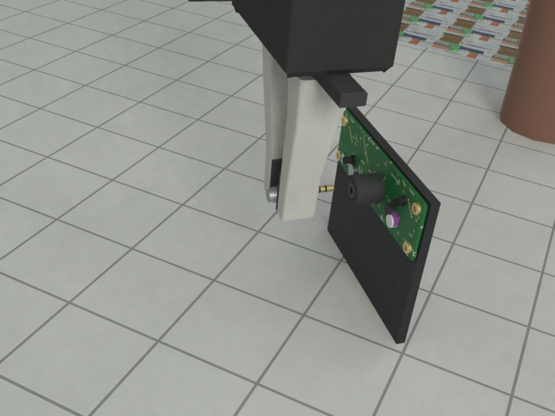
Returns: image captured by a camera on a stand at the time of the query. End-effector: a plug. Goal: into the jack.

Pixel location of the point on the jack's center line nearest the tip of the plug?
(332, 192)
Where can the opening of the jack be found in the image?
(351, 190)
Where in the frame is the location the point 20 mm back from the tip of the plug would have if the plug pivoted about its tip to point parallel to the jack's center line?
(296, 191)
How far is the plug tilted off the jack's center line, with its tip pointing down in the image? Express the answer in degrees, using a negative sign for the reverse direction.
-2
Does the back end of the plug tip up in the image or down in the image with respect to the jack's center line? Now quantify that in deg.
2 degrees down
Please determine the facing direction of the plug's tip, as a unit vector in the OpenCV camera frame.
[0.95, -0.12, 0.30]
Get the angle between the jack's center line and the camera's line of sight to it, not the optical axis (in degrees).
67
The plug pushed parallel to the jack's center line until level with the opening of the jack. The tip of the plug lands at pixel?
(351, 185)
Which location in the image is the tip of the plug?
(333, 187)
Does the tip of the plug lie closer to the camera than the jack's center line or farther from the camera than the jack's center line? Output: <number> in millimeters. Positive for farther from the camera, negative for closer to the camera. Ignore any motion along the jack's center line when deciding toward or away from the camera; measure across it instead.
-1.2
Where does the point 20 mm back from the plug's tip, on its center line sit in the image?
(296, 192)
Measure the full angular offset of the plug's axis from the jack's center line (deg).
2
